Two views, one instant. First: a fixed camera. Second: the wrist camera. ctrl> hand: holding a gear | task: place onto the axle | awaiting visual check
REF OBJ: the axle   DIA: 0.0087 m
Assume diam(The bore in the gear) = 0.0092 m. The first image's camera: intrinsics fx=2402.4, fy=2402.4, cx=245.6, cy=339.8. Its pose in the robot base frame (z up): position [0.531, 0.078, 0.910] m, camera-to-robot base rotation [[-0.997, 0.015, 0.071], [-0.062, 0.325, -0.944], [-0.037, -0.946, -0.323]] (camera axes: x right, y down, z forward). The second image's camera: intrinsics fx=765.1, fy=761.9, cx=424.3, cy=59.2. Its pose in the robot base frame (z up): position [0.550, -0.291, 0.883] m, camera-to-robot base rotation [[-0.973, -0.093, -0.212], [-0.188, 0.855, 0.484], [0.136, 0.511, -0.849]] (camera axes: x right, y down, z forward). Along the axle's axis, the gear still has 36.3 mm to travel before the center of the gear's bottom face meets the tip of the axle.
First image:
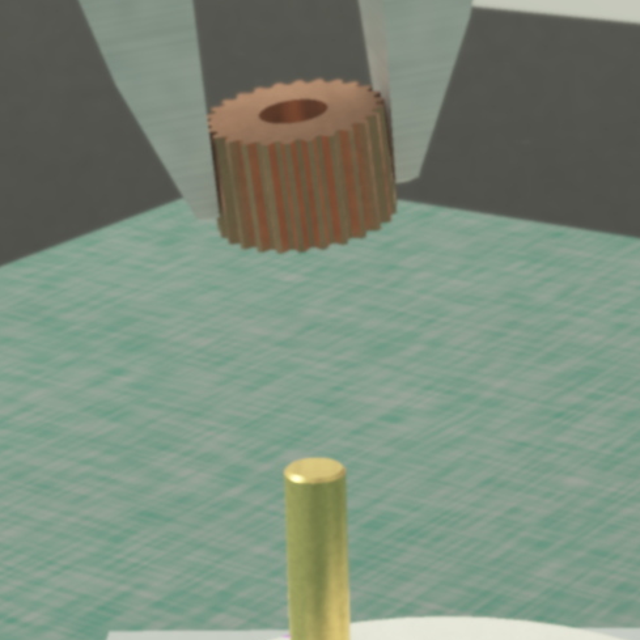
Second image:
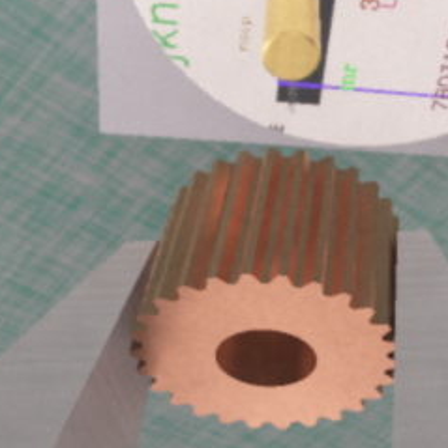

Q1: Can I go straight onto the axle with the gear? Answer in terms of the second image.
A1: Not yet. Tilt the gear's tail end 6° right and 6° closer to the camera, pivoting on its leading end. Then guide it straight on.
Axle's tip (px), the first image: (314, 467)
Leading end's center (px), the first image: (307, 216)
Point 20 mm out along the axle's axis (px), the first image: (310, 331)
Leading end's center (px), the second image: (286, 231)
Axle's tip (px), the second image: (290, 58)
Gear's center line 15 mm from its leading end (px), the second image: (266, 358)
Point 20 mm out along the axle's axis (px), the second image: (288, 139)
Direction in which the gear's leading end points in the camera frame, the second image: [-0.02, -0.59, 0.81]
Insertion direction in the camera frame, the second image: [-0.14, -0.51, 0.85]
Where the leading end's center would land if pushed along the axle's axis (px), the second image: (290, 58)
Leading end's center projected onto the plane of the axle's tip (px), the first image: (315, 468)
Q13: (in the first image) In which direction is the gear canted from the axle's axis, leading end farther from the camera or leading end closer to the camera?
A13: Farther
